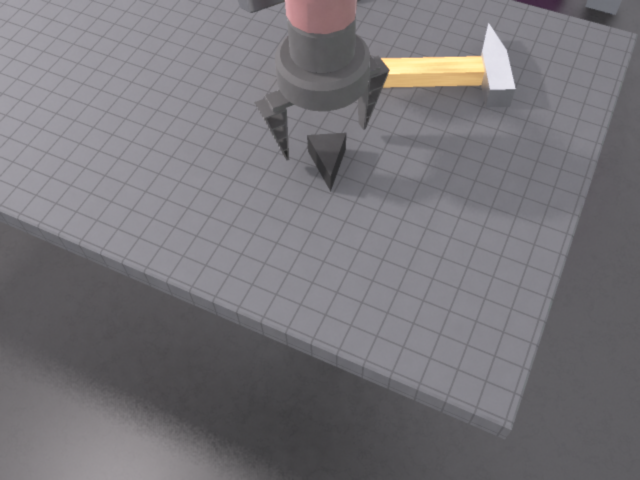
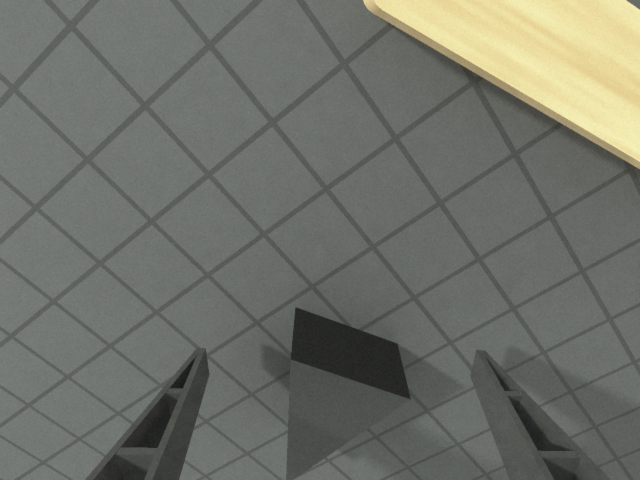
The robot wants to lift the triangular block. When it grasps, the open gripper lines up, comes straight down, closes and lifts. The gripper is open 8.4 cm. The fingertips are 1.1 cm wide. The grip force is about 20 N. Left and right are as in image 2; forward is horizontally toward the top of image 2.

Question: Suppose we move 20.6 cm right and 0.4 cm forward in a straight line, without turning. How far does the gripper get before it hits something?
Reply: About 2.7 cm
